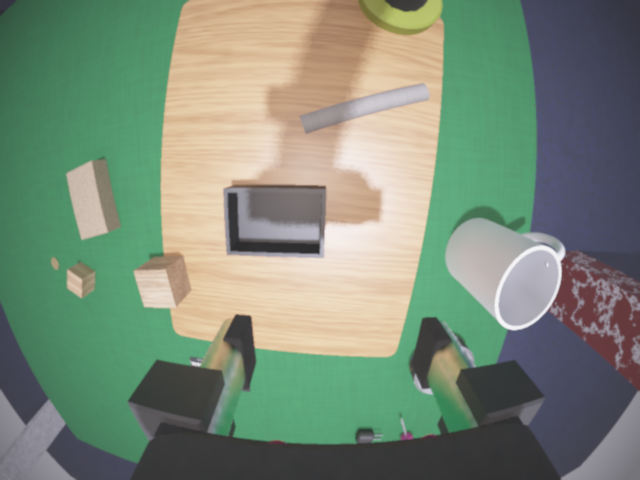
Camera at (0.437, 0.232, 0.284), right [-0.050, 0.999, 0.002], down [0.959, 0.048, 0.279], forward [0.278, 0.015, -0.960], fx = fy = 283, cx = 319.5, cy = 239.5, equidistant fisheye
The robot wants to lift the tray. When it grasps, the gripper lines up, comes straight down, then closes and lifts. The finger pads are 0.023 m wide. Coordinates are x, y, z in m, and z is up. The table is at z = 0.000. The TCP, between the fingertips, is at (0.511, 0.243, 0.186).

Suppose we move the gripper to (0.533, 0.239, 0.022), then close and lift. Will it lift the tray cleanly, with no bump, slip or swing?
No

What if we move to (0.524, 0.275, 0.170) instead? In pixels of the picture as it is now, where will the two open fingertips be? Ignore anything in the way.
(326, 345) and (456, 339)

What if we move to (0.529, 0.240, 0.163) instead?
(260, 340) and (392, 342)

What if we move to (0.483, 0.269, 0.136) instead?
(318, 246) and (439, 249)

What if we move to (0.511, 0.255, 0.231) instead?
(268, 426) and (483, 411)
